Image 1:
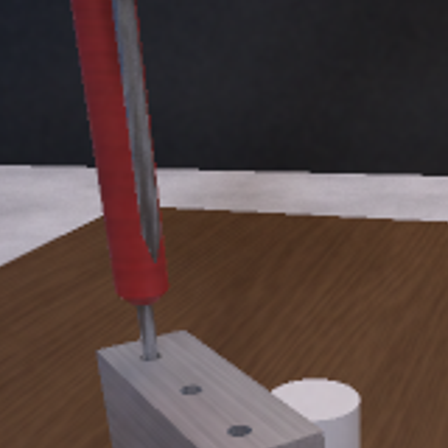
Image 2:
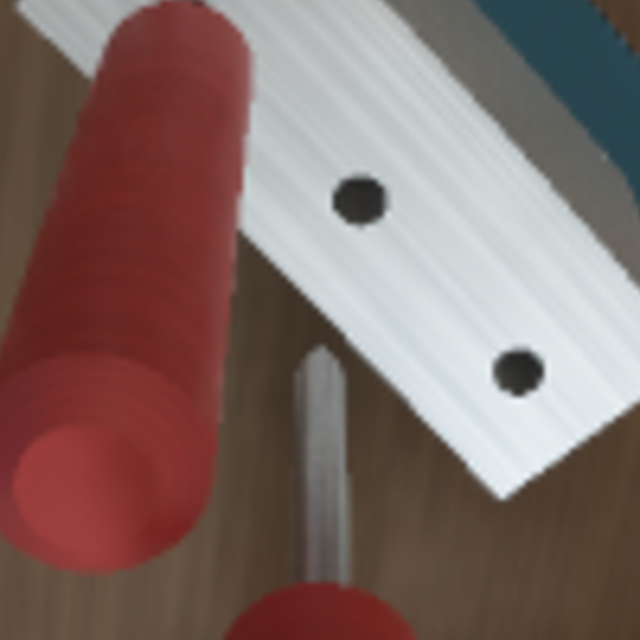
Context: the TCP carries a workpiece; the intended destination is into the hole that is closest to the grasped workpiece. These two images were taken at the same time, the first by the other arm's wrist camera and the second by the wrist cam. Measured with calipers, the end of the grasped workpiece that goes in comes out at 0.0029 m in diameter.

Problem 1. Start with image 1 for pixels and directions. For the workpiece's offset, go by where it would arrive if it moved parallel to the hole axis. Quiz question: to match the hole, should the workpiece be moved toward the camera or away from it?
Away from it
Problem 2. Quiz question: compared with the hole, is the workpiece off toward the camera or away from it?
Toward it
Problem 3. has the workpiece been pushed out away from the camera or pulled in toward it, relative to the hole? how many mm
pulled in toward the camera, 1 mm
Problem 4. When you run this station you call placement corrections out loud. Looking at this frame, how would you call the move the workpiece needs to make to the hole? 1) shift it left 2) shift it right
2
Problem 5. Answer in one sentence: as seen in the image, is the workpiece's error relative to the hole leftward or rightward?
Its error is leftward.
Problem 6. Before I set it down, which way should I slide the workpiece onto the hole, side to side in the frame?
Right
